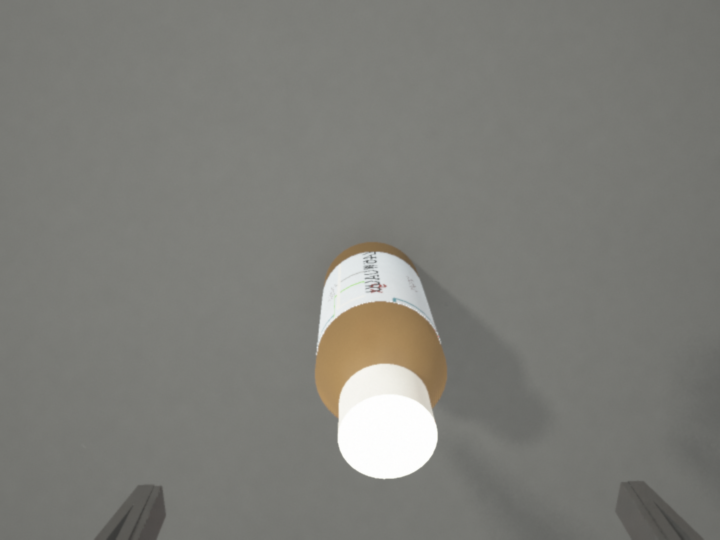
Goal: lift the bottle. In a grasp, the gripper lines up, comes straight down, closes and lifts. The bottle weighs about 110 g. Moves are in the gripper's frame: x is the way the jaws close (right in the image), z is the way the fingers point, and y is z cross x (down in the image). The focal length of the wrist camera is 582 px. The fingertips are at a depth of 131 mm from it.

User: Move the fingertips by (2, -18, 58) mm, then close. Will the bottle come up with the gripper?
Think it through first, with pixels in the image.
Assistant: Open fingertips: (221, 317) and (551, 316)
Their height above the table: 91 mm
Way in: clear.
Between the pads: nothing. They close 5 mm to the side of it.
Answer: No.

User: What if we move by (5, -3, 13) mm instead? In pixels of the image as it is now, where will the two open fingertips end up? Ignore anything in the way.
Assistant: (201, 452) and (616, 449)

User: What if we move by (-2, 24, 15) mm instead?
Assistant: (185, 533) and (572, 529)
